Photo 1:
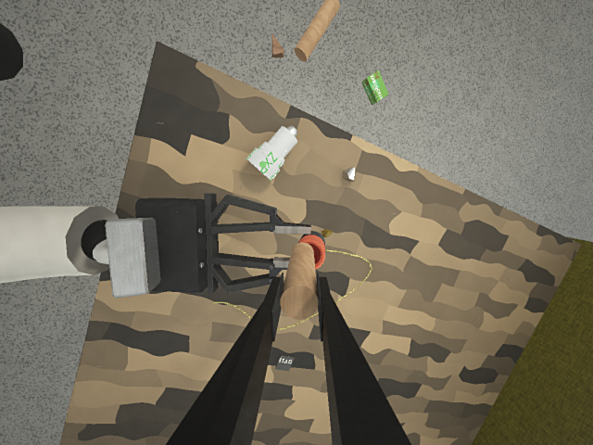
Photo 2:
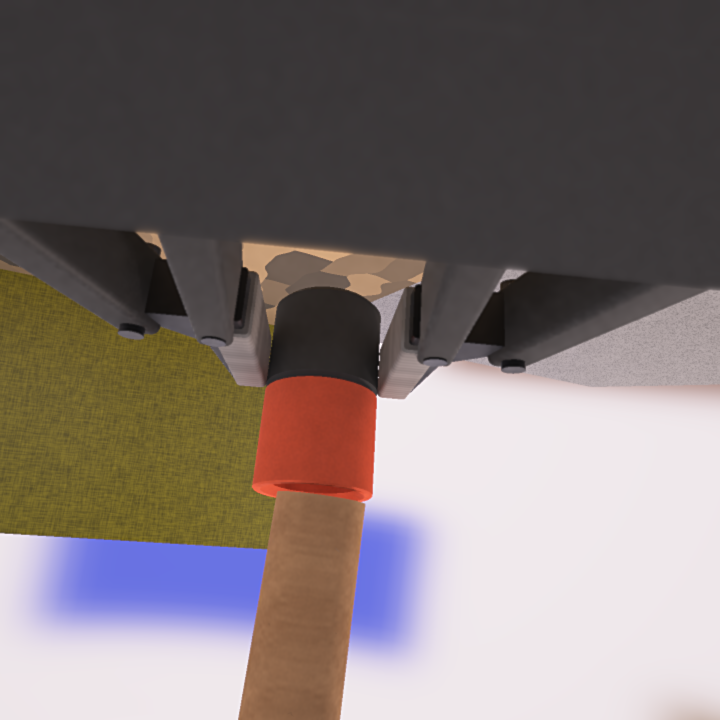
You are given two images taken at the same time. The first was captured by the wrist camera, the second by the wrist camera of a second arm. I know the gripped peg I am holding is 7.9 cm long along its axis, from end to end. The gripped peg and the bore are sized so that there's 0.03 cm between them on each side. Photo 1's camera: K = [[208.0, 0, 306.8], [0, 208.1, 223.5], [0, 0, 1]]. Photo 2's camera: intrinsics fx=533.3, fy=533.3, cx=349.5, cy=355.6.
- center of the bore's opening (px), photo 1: (309, 255)
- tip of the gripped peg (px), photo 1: (302, 253)
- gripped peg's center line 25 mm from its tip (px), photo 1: (301, 264)
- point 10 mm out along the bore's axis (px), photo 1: (308, 258)
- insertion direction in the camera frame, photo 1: [0.08, -0.14, 0.99]
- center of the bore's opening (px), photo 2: (312, 493)
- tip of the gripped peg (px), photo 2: (321, 498)
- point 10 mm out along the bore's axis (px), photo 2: (308, 537)
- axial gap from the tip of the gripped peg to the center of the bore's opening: 1.8 mm
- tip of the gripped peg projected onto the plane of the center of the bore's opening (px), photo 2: (322, 490)
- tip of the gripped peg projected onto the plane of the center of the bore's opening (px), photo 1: (302, 252)
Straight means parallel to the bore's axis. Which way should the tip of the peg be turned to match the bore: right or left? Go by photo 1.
Right
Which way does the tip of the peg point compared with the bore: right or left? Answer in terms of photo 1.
Left
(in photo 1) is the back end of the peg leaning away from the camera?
yes
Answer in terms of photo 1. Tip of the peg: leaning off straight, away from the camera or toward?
Toward
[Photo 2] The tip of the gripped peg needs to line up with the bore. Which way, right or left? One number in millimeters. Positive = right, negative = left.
-2.2
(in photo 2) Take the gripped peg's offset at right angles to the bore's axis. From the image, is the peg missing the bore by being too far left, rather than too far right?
No
